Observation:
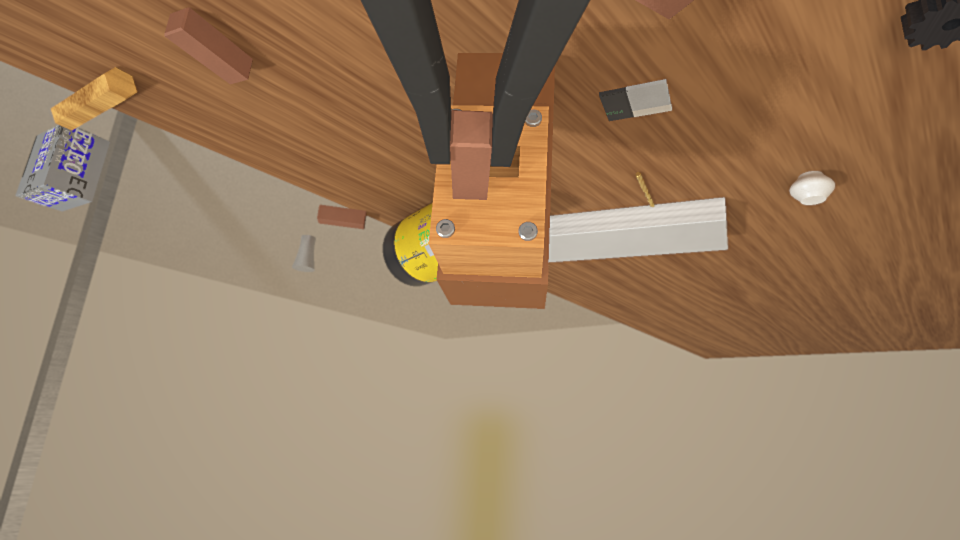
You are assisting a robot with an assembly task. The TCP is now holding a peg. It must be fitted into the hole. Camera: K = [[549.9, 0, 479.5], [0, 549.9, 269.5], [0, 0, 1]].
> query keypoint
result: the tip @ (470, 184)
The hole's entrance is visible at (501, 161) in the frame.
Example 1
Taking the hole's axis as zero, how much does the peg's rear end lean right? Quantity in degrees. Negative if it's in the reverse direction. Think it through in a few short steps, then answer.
Tip at (470, 184)
30 mm back along its center line: (471, 140)
If it were straight, that would be at (460, 139)
The difference has a component of 10.7 px right
At about 3.39 px/mm, that's 10.7 / 3.39 = 3.2 mm
Its rear end leans asin(3.2 / 30) = 6° that way, so its tip points left
=> 6
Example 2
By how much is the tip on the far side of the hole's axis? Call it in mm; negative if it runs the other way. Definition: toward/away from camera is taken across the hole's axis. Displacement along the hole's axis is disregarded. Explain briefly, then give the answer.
Tip at (470, 184), hole at (501, 161)
Gap along the axis ≈ 1.9 mm
Pushed straight in, it lands at (471, 187)
Its miss has a component of 20.7 px towards the camera
Scale that way ≈ 2.55 px/mm
Offset = 20.7 / 2.55 = 8.1 mm
=> -8.1
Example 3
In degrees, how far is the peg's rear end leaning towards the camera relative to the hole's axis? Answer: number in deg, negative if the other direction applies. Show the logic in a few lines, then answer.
If it were straight, the peg would be seen about 27° from end-on
It's seen about 26° from end-on
Its rear end leans 27 - 26 = 1° towards the camera, so its tip points away from the camera
=> 1
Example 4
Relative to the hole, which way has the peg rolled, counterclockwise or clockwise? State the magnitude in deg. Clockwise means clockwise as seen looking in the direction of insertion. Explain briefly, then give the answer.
Across its tip, its midline runs from (455, 184) to (485, 185)
Matched to the hole, that would run from (455, 183) to (485, 185)
So it's rolled about 2° counterclockwise
=> 2 deg counterclockwise
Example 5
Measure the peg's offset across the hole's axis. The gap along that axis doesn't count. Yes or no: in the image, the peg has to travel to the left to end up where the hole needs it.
No
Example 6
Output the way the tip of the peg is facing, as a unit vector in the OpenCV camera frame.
[-0.02, 0.29, 0.96]
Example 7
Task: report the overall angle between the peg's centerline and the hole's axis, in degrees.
6
